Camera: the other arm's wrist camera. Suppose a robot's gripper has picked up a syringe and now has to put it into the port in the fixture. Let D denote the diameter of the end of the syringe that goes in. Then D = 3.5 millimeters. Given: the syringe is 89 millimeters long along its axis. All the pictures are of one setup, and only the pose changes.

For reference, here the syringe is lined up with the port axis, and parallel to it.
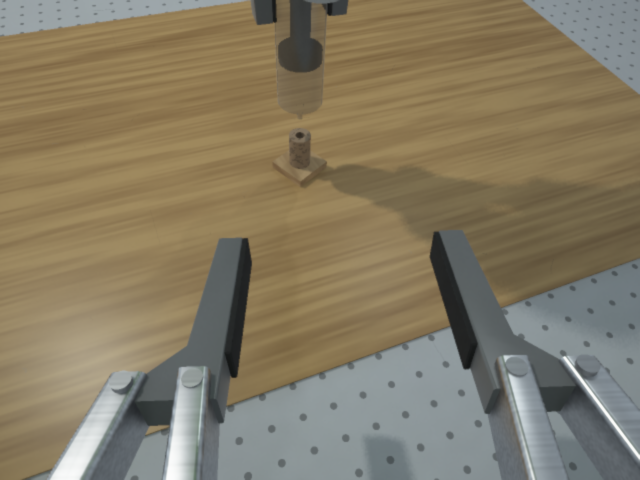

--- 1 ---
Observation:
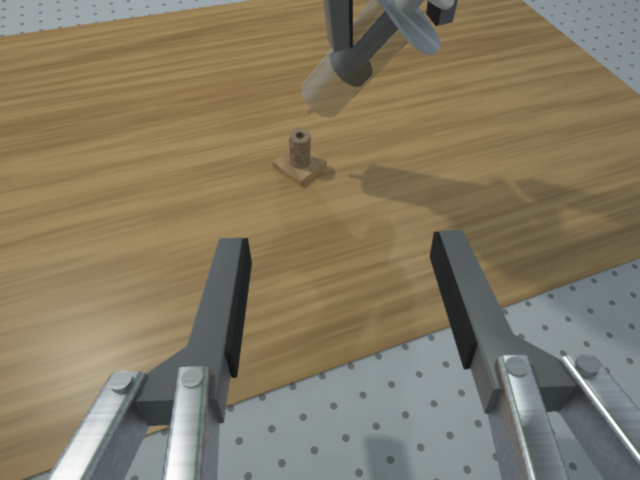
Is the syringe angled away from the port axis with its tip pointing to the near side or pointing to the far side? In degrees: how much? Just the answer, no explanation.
8° to the far side
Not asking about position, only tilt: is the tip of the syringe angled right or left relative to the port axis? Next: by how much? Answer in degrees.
32° left
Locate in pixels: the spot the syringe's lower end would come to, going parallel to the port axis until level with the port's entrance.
(308, 134)
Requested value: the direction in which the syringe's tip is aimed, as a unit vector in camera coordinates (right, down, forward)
[-0.56, 0.40, 0.72]

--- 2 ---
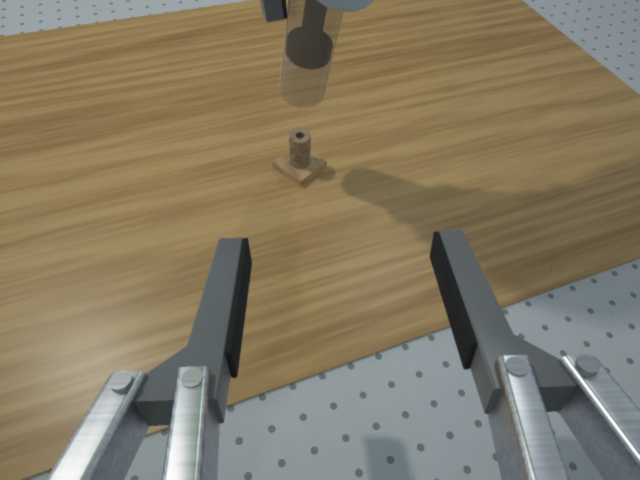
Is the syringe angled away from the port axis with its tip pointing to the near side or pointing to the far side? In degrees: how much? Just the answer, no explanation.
8° to the far side
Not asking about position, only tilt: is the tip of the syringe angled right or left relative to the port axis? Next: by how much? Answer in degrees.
7° left
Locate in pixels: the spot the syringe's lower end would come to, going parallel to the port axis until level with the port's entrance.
(299, 135)
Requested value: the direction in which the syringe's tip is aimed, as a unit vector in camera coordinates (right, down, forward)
[-0.16, 0.46, 0.87]

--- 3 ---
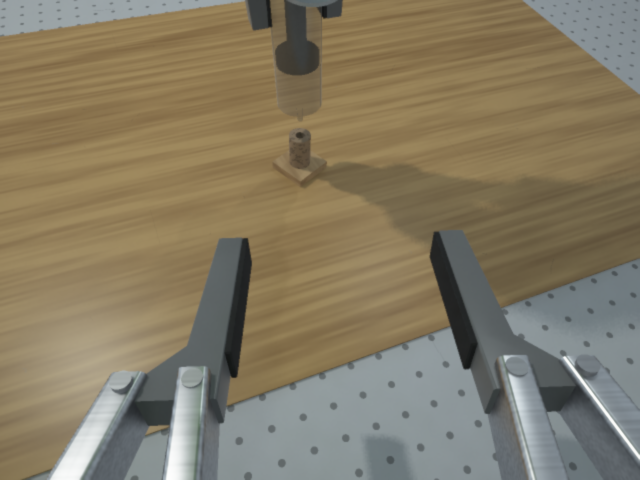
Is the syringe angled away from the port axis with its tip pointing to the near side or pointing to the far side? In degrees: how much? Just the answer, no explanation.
0°
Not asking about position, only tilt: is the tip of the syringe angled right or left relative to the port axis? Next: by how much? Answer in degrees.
2° right
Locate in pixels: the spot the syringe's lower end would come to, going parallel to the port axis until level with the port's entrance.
(300, 133)
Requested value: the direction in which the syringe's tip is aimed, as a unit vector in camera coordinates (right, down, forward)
[0.00, 0.59, 0.81]

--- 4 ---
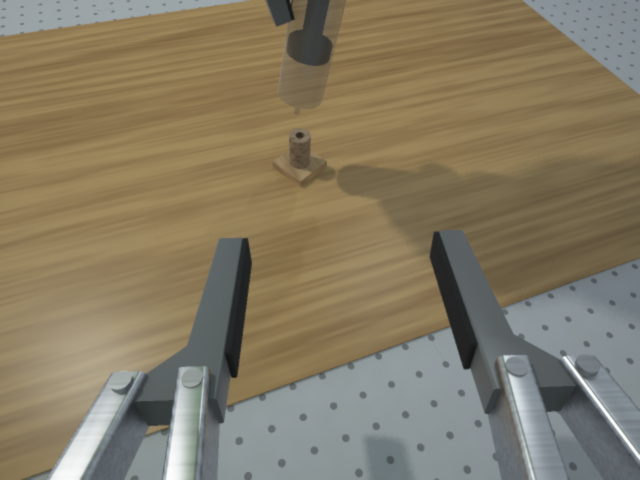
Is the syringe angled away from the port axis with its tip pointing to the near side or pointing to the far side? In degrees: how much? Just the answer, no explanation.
3° to the near side
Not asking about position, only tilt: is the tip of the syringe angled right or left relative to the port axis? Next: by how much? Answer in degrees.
9° left
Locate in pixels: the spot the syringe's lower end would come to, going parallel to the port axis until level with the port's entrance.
(296, 135)
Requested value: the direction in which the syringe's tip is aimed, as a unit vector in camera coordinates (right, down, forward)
[-0.20, 0.62, 0.76]

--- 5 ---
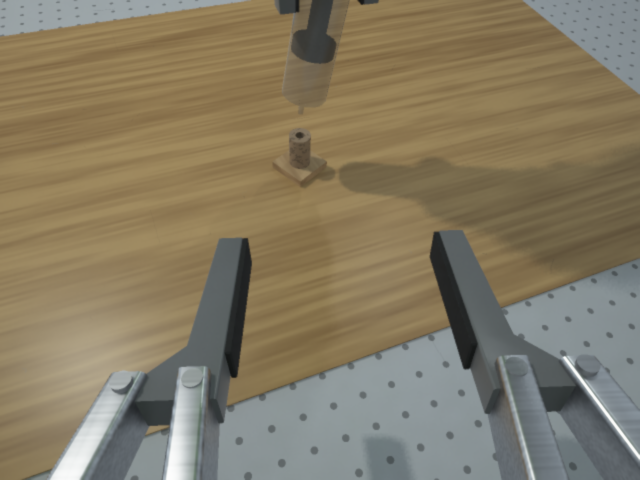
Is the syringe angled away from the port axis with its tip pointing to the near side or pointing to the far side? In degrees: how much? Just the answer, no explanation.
5° to the near side
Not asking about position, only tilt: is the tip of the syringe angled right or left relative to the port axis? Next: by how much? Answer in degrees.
9° left
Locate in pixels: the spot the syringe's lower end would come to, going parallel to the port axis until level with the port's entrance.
(300, 133)
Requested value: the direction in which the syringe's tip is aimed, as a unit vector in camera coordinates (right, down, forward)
[-0.20, 0.65, 0.74]

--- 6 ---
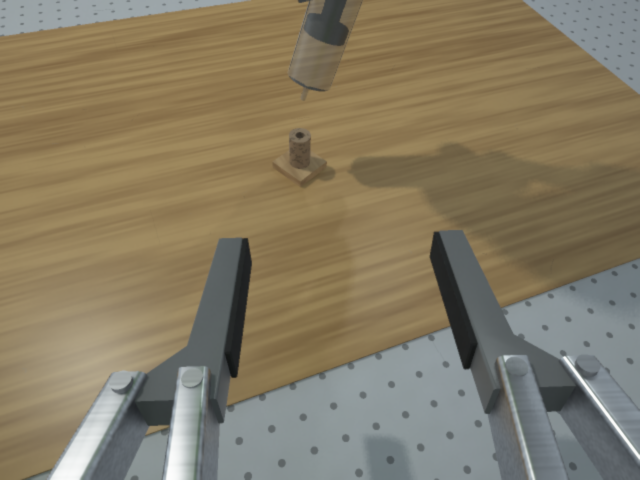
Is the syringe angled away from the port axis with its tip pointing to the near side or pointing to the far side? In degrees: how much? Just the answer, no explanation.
12° to the near side
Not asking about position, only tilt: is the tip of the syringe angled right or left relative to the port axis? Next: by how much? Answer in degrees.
17° left
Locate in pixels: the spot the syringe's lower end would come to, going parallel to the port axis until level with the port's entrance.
(302, 129)
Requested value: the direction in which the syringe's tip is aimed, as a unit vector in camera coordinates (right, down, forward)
[-0.33, 0.71, 0.63]

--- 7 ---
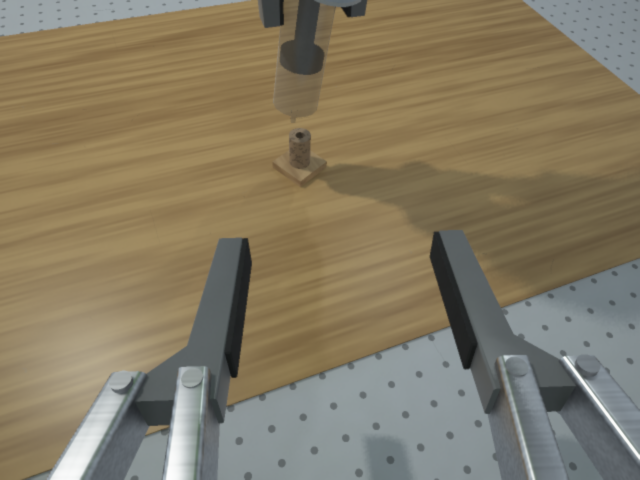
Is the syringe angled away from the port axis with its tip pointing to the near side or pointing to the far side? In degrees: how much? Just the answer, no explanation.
3° to the near side
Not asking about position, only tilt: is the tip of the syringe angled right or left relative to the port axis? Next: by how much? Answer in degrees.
7° left
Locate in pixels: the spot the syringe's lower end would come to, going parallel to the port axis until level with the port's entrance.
(293, 136)
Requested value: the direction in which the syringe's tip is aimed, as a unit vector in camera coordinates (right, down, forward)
[-0.16, 0.63, 0.76]
